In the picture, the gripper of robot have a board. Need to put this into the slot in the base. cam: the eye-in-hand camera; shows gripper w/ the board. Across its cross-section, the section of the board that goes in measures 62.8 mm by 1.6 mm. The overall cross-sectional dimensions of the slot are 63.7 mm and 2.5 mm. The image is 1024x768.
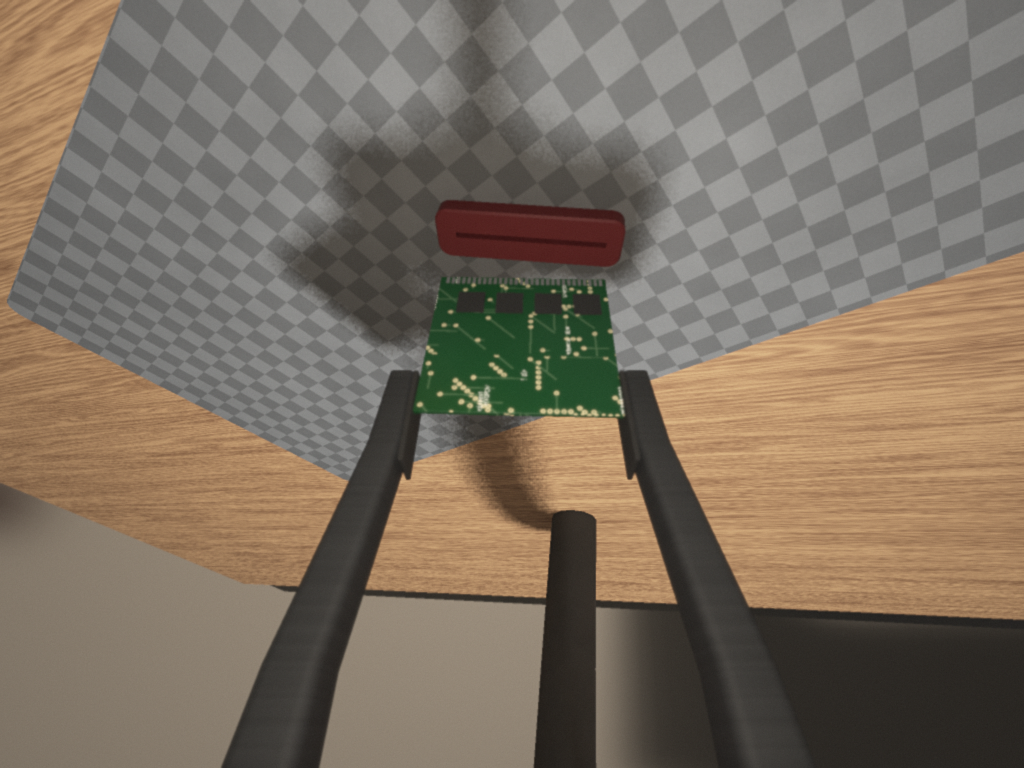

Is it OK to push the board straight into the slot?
Not yet. Tilt the board's back end 5° left, pivoting on its leading end. Then guide it straight in.

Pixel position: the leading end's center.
(523, 279)

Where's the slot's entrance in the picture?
(530, 240)

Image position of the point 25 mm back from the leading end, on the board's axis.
(521, 324)

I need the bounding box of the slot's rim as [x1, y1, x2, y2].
[456, 232, 605, 247]

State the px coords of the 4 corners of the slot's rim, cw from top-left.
(456, 232), (605, 242), (605, 247), (457, 237)

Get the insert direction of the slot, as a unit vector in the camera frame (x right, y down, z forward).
[0.12, -0.77, 0.62]

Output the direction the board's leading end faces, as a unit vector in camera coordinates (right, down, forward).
[0.03, -0.77, 0.63]

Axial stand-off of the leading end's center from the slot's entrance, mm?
27 mm

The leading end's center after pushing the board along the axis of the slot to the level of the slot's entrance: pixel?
(530, 239)
